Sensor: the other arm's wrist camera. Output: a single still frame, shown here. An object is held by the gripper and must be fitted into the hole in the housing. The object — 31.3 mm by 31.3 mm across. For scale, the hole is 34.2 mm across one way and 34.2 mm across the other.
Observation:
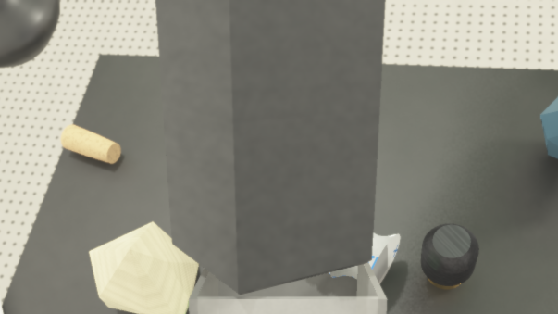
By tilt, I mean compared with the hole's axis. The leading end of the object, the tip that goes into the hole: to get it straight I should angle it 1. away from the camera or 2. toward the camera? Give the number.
2
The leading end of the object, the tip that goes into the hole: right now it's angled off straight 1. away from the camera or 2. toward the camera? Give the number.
1
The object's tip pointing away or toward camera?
away
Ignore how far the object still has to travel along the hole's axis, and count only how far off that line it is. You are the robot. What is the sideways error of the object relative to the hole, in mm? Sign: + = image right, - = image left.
-4.1 mm
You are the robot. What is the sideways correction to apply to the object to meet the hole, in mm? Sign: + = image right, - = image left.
+4.1 mm
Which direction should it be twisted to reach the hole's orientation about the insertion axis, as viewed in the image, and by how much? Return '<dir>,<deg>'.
clockwise,32
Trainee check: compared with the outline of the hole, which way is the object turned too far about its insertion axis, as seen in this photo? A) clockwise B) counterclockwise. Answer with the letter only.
B
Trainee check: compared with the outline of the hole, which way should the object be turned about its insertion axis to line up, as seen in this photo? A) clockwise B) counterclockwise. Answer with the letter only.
A
